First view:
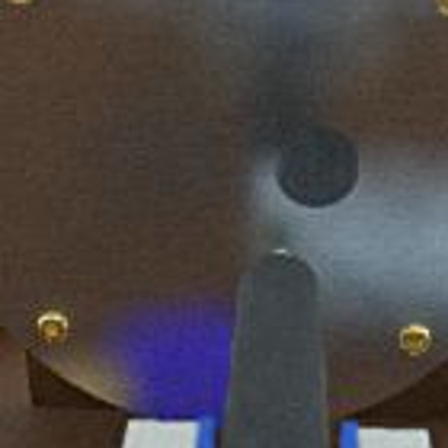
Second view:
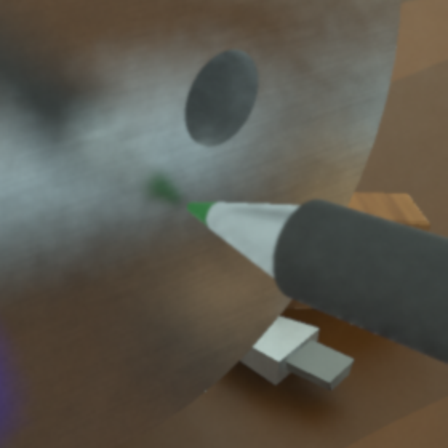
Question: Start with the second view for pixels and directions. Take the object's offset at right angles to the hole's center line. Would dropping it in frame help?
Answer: No
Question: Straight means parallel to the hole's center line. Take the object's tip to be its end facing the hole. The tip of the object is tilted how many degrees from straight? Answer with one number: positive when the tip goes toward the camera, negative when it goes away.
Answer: -4°
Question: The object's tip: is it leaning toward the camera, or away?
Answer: away
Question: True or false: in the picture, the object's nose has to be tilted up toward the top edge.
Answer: True
